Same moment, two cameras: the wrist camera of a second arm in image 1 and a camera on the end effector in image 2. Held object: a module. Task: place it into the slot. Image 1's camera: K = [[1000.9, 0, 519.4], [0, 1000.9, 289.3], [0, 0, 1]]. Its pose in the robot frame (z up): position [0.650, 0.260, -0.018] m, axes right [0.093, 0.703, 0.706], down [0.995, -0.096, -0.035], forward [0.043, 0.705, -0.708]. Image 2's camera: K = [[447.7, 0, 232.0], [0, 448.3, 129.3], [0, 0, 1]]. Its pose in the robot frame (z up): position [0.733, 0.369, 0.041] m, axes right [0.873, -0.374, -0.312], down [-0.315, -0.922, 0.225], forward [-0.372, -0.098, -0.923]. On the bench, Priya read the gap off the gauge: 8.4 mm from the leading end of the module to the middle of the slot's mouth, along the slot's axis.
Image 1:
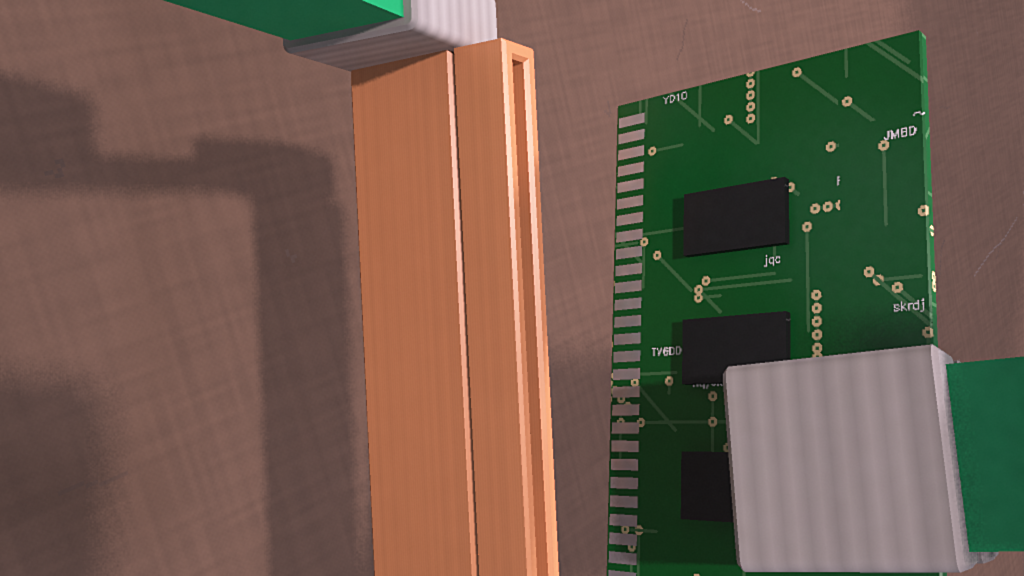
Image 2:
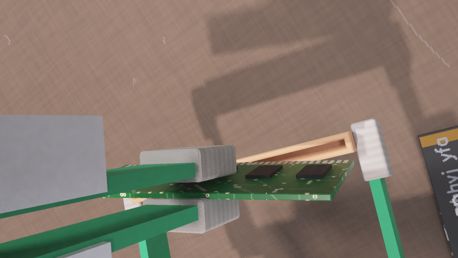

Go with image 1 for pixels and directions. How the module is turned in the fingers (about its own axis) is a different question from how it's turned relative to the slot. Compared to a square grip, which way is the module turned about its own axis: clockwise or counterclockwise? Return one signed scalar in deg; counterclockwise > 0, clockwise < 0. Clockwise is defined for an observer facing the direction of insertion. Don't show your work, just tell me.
-1

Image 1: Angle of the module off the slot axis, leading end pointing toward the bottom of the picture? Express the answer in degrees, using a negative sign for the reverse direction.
2

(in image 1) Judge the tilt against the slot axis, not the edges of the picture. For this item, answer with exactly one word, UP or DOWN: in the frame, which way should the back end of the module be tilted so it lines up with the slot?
DOWN

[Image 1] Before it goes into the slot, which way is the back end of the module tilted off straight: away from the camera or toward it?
The back end is tilted 8° toward the camera.

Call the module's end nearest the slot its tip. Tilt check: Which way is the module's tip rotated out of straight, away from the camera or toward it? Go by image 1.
The tip is rotated 8° away from the camera.

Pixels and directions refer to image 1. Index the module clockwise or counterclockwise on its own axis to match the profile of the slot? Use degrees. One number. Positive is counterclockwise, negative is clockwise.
12

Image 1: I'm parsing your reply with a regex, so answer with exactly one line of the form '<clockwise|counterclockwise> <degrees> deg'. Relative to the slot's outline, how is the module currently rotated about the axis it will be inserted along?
clockwise 12 deg

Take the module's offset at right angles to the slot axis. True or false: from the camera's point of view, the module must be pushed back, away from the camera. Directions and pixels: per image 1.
False

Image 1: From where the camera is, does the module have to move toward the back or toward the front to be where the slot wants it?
front

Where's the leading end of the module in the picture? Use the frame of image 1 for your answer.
(612, 445)

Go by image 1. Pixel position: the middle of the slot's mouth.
(537, 411)

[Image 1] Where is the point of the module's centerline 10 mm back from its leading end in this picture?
(690, 445)

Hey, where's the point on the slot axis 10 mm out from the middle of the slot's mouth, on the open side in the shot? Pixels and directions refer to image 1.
(615, 413)

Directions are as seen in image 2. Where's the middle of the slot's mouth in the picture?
(229, 171)

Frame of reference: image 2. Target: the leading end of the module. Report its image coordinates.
(228, 164)

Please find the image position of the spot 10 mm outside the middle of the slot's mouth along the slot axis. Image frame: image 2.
(217, 174)

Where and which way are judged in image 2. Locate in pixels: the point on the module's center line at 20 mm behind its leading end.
(200, 180)

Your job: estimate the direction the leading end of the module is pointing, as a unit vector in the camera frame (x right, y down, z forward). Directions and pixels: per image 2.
[0.39, -0.15, 0.91]

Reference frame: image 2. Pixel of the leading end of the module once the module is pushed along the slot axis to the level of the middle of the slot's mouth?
(237, 162)

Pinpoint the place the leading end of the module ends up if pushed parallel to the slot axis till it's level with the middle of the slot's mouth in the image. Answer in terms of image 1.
(548, 442)

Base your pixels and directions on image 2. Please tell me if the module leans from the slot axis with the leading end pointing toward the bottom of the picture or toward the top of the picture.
Up

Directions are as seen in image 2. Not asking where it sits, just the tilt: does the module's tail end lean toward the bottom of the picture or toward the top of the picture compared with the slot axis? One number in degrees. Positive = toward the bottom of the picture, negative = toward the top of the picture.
7
